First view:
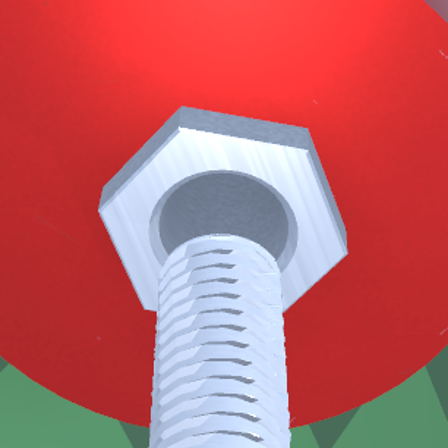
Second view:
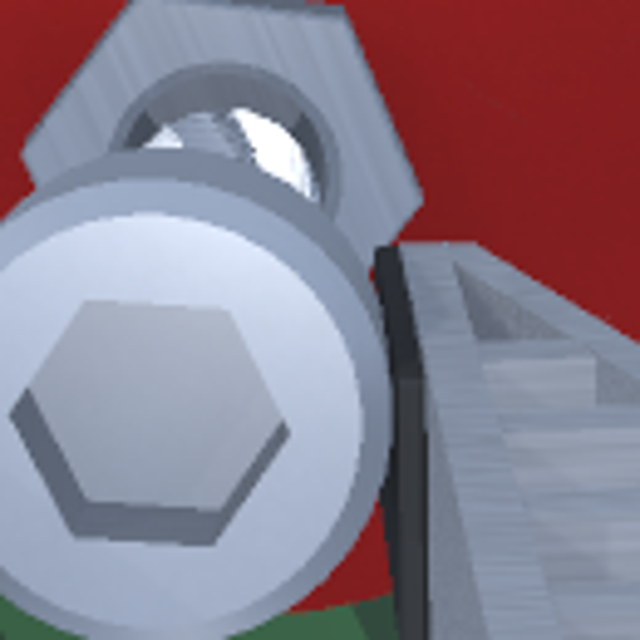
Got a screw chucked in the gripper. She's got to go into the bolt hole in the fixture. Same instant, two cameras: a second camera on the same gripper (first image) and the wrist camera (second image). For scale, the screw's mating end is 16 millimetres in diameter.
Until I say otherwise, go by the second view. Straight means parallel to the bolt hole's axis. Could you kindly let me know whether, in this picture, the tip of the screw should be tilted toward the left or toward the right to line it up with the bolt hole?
The tip should be tilted toward the left.
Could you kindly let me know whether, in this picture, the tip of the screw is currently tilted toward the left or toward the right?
The tip is tilted toward the right.
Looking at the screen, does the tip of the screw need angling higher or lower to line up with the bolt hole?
Higher
